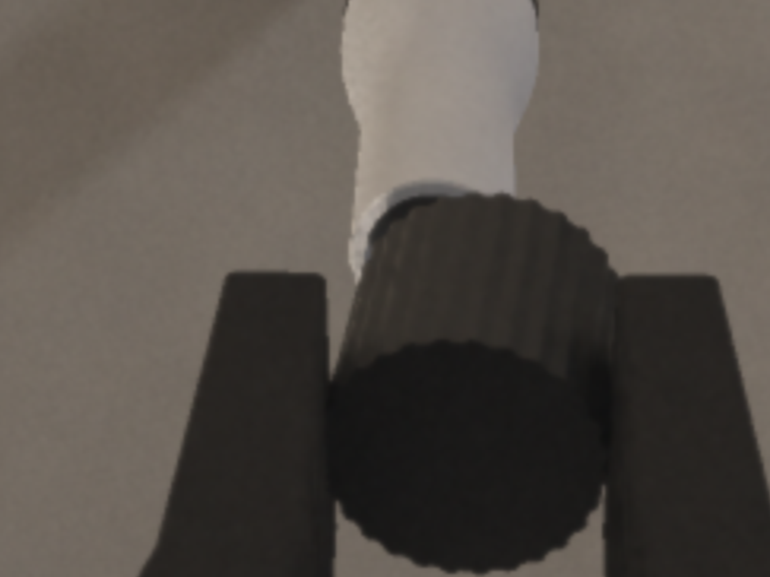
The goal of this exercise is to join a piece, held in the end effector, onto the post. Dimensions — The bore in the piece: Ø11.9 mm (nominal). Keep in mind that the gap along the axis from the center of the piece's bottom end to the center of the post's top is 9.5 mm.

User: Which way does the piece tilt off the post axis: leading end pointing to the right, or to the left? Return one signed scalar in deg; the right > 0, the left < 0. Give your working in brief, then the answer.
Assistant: Leading end at [491, 308]
10 mm back along its center line: [472, 404]
If it were straight, that would be at [491, 392]
The difference has a component of 18.6 px to the left
At about 17.59 px/mm, that's 18.6 / 17.59 = 1.1 mm
Its tail end leans asin(1.1 / 10) = 6° that way, so its leading end points to the right
Final answer: 6
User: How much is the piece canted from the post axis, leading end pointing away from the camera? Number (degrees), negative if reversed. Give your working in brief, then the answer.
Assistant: Leading end at [491, 308]
10 mm back along its center line: [472, 404]
If it were straight, that would be at [491, 392]
The difference has a component of 12.5 px further from the camera
At about 15.2 px/mm, that's 12.5 / 15.2 = 0.8 mm
Its tail end leans asin(0.8 / 10) = 5° that way, so its leading end points nearer to the camera
Final answer: -5
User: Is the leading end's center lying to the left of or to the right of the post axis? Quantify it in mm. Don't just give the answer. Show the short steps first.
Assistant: Leading end at [491, 308], post at [432, 256]
Gap along the axis ≈ 9.5 mm
Pushed straight on, it lands at [490, 236]
Its miss has a component of 57.6 px to the right
Scale that way ≈ 15.85 px/mm
Offset = 57.6 / 15.85 = 3.6 mm
Final answer: Right, 3.6 mm
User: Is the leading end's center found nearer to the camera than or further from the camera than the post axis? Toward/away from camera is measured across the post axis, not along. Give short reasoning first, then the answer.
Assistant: Leading end at [491, 308], post at [432, 256]
Gap along the axis ≈ 9.5 mm
Pushed straight on, it lands at [490, 236]
Its miss has a component of 20.9 px nearer to the camera
Scale that way ≈ 14.19 px/mm
Offset = 20.9 / 14.19 = 1.5 mm
Final answer: Nearer
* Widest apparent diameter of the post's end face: 166 px
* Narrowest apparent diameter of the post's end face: 148 px
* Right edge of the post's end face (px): [516, 257]
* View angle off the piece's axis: 34 deg
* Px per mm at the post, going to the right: 15.8
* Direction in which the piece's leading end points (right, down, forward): [0.12, -0.61, 0.79]
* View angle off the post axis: 27 deg
